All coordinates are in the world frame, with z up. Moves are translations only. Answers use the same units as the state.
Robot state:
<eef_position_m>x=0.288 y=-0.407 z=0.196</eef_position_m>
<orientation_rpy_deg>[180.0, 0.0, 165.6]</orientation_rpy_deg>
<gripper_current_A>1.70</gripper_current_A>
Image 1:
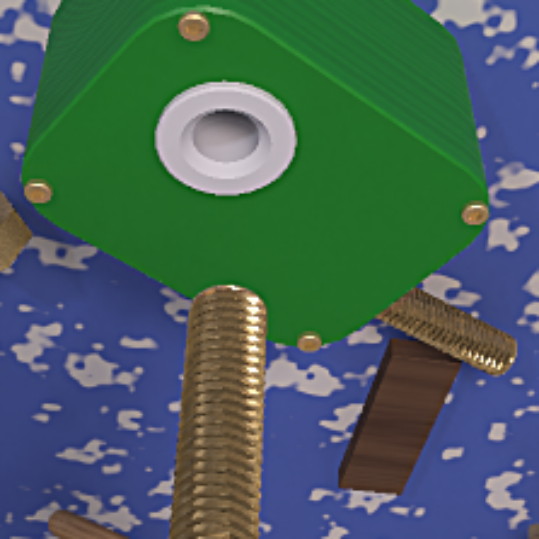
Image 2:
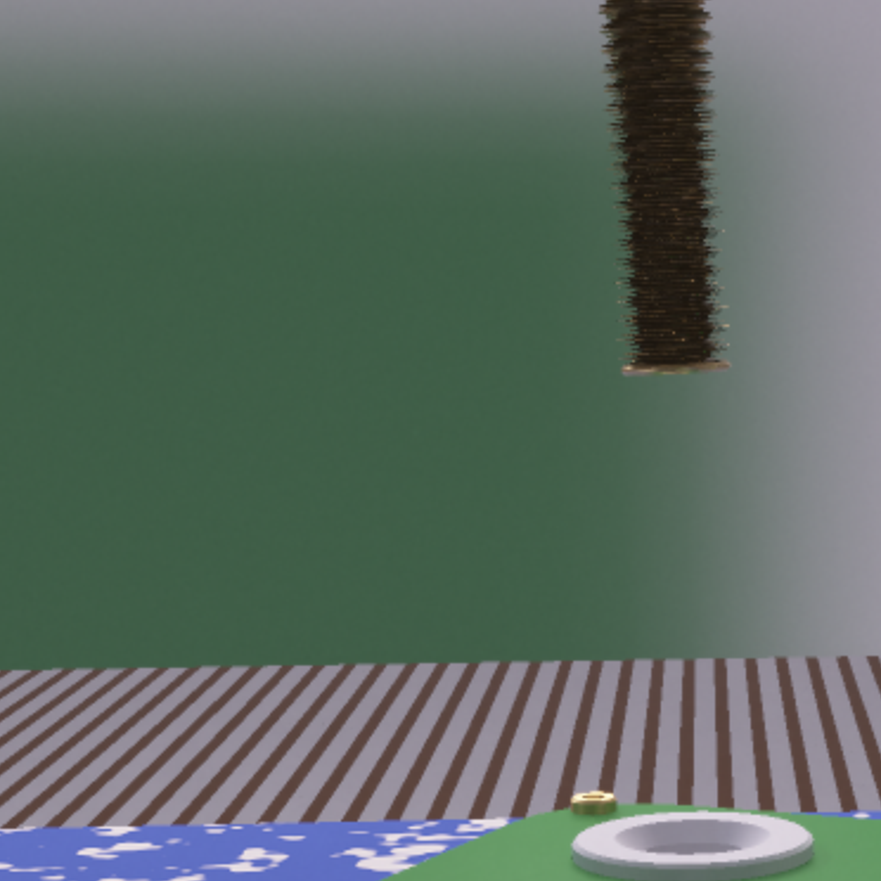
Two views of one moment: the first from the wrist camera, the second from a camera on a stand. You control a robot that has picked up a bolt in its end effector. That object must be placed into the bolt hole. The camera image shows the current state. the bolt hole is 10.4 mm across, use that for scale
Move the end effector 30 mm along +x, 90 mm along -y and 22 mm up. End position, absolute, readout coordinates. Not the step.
x=0.318 y=-0.497 z=0.218
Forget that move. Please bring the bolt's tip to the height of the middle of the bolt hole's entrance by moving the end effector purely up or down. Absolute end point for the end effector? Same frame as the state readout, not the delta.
x=0.288 y=-0.407 z=0.156
